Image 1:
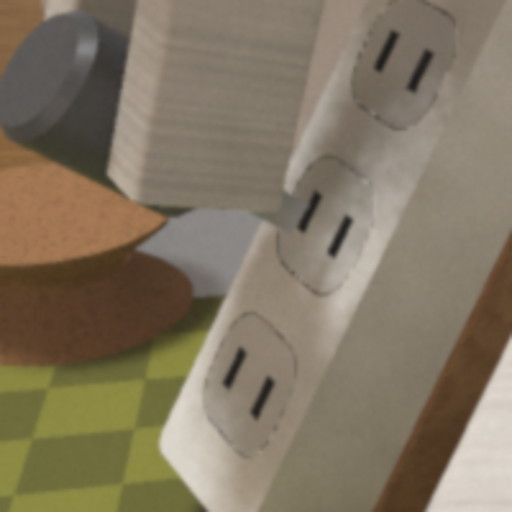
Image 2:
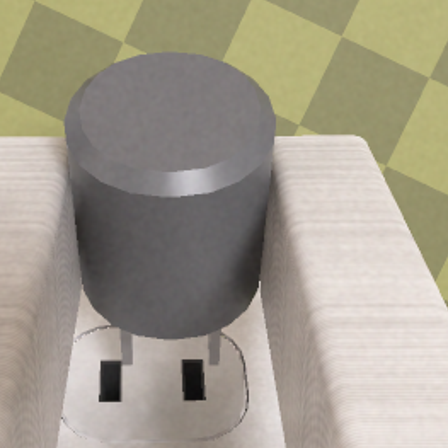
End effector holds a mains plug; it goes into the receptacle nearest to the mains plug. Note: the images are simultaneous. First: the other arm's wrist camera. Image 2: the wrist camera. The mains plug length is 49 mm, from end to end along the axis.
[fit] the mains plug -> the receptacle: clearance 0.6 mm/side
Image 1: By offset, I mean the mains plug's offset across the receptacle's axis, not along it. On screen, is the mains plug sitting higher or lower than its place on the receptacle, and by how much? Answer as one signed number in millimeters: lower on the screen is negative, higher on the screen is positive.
+0.9 mm

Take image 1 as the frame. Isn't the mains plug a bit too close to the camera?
No

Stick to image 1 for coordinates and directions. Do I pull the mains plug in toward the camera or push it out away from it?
Pull it in toward the camera, 2.7 mm.

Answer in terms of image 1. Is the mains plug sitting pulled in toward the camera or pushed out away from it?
Pushed out away from the camera, 2.7 mm.

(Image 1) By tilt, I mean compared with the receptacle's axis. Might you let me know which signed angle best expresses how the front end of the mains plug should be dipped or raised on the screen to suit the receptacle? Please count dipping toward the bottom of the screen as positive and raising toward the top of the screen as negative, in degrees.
-8.8°

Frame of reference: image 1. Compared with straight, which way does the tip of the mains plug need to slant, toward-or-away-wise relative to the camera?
Toward the camera

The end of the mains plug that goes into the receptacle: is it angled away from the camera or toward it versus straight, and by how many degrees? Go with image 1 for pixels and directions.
Away from the camera, 2.4°

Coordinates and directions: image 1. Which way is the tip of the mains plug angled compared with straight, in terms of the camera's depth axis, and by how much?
Away from the camera, 2.4°
